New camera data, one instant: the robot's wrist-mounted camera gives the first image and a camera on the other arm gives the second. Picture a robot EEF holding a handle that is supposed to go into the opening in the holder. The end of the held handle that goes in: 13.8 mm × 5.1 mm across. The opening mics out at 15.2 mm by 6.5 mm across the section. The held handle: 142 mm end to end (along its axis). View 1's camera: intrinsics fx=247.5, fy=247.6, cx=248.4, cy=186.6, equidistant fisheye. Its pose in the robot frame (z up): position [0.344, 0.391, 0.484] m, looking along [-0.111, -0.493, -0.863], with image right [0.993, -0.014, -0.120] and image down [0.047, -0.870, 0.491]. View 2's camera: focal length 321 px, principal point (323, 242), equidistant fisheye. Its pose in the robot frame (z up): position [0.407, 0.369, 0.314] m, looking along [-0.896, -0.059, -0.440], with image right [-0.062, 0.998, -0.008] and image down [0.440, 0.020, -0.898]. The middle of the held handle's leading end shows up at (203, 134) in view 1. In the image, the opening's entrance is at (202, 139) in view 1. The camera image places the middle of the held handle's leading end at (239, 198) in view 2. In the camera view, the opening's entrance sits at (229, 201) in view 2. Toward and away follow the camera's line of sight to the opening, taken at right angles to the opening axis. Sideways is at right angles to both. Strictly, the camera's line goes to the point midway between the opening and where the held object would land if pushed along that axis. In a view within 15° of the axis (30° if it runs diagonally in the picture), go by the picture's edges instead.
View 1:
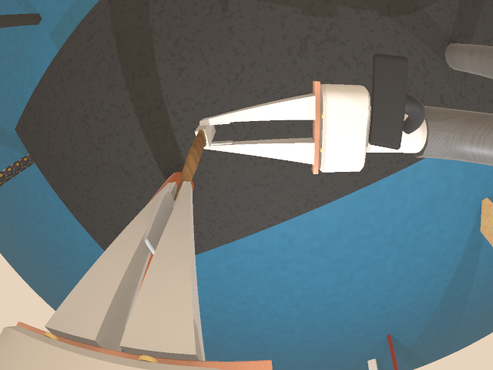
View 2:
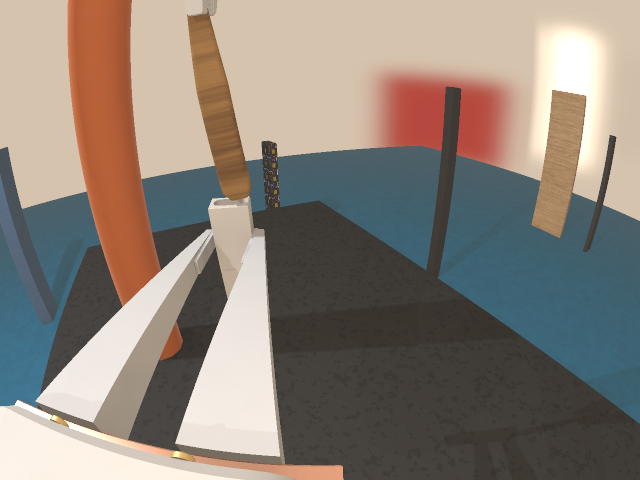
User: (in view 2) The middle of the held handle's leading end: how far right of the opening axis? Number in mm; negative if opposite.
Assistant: 4.9
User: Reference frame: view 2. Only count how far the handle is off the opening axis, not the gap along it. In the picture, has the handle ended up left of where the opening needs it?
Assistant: No
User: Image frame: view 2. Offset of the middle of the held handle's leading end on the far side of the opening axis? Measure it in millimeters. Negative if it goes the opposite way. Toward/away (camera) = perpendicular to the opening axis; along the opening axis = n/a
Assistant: -3.9
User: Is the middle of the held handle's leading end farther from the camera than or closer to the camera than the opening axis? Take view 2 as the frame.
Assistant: closer
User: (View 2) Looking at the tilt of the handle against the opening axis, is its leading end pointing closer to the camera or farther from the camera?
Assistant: closer
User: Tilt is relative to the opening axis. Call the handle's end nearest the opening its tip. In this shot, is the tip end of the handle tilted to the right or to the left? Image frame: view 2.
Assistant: It's tilted to the right.
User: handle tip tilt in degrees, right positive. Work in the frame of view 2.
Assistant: 7
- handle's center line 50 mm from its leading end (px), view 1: (192, 161)
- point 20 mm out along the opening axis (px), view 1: (198, 146)
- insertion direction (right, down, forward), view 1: [-0.03, -0.47, 0.88]
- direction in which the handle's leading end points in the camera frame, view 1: [0.01, -0.60, 0.80]
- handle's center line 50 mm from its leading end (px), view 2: (212, 89)
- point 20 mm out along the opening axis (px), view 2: (223, 161)
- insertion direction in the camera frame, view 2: [-0.01, 0.82, 0.57]
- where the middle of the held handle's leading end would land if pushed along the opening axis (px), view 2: (240, 203)
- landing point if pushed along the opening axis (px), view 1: (203, 133)
